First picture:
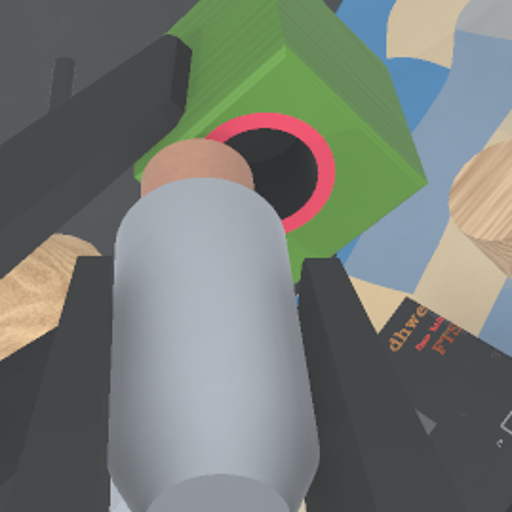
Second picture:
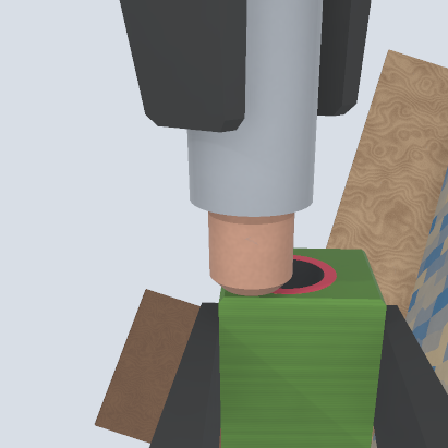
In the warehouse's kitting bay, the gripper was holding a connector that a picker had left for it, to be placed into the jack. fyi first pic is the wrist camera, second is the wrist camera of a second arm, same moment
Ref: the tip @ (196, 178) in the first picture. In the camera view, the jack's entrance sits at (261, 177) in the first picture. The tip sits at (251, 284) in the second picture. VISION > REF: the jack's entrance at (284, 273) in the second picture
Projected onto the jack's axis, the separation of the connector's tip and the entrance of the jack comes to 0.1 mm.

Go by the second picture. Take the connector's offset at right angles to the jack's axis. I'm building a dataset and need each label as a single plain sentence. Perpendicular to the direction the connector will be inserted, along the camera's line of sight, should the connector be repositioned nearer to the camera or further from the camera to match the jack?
It should be repositioned further from the camera.

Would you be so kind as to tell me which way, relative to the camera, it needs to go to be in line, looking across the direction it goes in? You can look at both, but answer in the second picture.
Away from the camera

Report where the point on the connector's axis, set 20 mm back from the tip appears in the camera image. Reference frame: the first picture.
(202, 284)

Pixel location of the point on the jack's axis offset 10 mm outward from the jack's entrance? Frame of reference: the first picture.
(268, 227)

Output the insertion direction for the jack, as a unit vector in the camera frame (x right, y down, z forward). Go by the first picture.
[-0.02, -0.63, 0.78]

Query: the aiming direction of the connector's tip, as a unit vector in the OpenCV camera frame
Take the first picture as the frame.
[-0.02, -0.63, 0.78]

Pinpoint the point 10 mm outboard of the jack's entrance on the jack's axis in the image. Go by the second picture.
(286, 215)

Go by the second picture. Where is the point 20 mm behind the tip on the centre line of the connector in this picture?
(251, 157)

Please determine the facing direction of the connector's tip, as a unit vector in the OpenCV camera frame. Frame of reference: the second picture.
[-0.02, 0.89, 0.45]

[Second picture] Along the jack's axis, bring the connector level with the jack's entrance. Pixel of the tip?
(251, 285)

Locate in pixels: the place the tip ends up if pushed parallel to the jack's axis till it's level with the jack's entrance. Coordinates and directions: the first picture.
(196, 177)

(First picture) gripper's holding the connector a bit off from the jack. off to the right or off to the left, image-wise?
to the left

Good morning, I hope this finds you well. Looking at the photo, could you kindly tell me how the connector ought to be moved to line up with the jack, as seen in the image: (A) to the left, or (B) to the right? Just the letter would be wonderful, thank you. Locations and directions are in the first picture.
B
